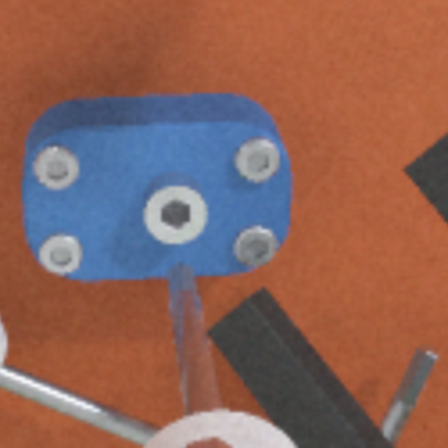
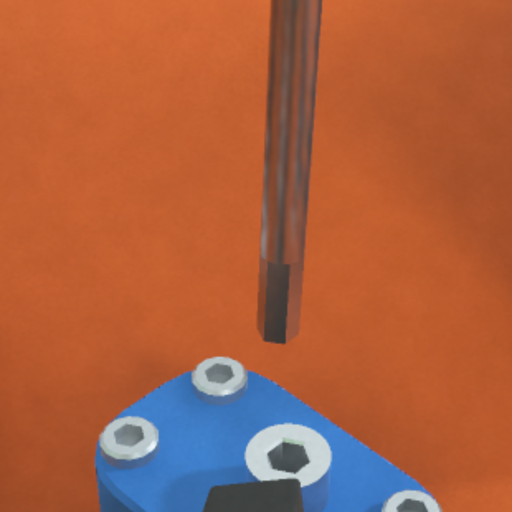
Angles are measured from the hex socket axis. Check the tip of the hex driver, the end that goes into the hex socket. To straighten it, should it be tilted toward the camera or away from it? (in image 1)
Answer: Toward the camera
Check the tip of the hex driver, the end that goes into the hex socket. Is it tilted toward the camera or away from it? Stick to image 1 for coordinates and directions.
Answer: Away from it
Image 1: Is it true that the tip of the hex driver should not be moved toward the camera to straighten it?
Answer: No
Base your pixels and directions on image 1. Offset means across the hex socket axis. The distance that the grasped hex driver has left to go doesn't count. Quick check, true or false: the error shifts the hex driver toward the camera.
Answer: False
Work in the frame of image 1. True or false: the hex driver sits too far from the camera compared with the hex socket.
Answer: True
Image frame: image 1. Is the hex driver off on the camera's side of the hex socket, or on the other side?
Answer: the other side
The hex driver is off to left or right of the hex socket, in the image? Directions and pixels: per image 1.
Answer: Left
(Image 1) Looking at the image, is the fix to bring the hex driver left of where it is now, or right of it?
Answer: The fix is to bring it right.
